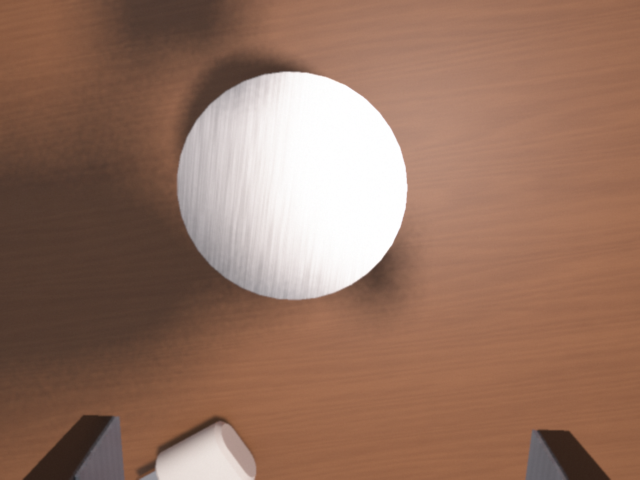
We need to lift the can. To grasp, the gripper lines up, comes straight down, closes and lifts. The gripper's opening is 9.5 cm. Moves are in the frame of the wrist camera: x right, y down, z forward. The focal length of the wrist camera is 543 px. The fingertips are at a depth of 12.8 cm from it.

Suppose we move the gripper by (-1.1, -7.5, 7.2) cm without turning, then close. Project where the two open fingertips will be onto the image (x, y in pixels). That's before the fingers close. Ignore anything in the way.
(162, 177) and (419, 183)

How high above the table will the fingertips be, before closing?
8.4 cm

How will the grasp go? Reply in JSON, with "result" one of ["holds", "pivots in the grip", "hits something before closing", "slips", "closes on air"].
{"result": "holds"}

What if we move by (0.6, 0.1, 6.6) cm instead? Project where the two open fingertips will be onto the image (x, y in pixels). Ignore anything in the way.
(207, 388) and (473, 396)
